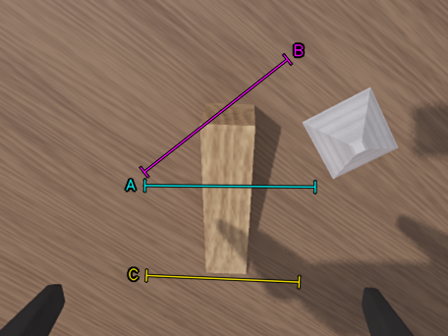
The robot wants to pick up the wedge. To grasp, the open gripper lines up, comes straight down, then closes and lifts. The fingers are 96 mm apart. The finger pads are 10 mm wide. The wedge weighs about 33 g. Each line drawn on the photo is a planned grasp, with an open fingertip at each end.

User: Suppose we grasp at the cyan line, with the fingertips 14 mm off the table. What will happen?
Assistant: It's held firmly, and lifts cleanly.
